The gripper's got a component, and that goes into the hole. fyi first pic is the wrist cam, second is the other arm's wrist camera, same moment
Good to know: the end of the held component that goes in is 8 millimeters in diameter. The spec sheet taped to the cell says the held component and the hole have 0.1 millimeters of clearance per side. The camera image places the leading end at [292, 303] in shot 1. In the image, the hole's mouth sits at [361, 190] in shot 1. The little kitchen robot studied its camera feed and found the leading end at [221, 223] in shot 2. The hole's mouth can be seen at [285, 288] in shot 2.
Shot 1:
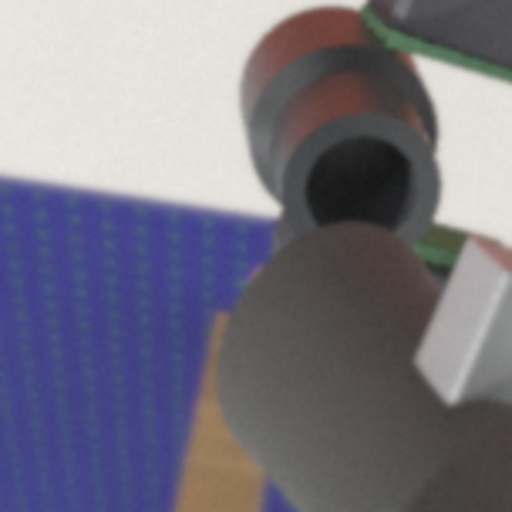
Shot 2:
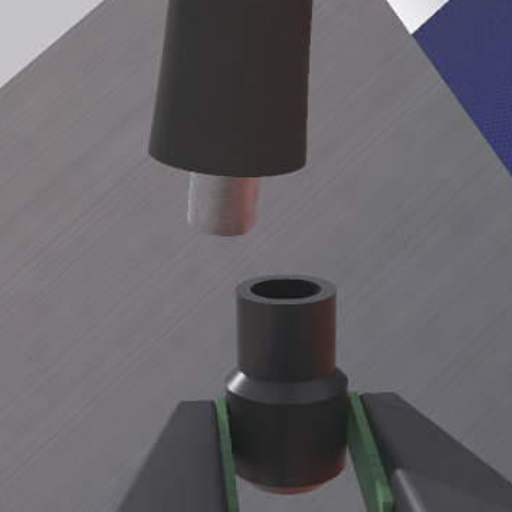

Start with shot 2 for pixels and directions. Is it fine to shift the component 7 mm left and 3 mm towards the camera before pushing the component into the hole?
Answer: No. That move goes the wrong way. Tilt the component's tail end 6° left and 9° away from the camera, pivoting on its leading end. Move the component 7 mm right and 3 mm towards the camera. Then push it straight in.
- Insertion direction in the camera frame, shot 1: [-0.11, -0.41, 0.90]
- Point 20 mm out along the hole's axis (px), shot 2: [285, 114]
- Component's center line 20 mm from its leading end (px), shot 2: [236, 51]
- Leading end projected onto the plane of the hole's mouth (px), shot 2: [222, 283]
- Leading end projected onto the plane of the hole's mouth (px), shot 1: [283, 263]

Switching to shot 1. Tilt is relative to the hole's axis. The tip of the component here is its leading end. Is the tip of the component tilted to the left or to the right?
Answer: The tip is tilted to the left.

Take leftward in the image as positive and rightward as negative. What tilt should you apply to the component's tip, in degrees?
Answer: -11°
